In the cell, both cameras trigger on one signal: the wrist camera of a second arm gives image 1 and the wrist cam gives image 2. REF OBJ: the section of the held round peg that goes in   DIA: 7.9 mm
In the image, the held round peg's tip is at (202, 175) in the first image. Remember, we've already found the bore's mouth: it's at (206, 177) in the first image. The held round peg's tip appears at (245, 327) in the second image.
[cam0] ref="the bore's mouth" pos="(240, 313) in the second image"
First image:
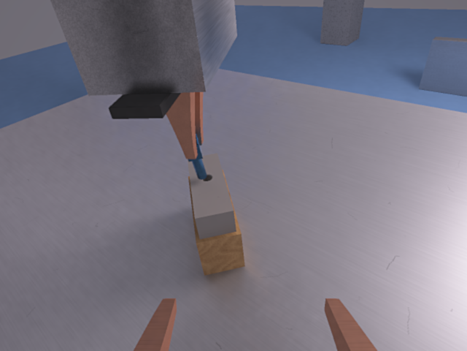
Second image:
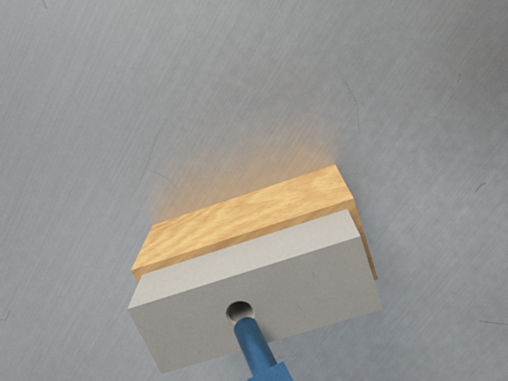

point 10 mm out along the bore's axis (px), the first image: (205, 167)
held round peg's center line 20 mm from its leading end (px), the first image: (196, 159)
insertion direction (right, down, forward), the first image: [0.09, 0.79, 0.60]
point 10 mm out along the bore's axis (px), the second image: (239, 332)
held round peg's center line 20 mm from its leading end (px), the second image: (264, 369)
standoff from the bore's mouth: 3.4 mm
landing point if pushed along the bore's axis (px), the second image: (245, 321)
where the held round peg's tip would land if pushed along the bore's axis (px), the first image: (202, 179)
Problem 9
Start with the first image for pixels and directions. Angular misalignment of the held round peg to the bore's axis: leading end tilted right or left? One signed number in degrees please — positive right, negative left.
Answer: +5
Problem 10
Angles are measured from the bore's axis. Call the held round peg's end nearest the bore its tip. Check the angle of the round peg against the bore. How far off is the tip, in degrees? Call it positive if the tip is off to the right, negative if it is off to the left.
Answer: +5°
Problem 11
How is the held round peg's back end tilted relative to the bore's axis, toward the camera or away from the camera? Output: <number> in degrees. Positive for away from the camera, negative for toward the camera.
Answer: -16
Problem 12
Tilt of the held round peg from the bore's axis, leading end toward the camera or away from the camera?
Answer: away
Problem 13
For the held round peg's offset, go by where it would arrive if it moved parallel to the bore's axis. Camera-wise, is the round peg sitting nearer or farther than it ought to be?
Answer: nearer
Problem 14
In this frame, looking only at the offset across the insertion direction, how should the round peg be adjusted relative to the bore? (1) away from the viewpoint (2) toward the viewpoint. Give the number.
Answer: 1
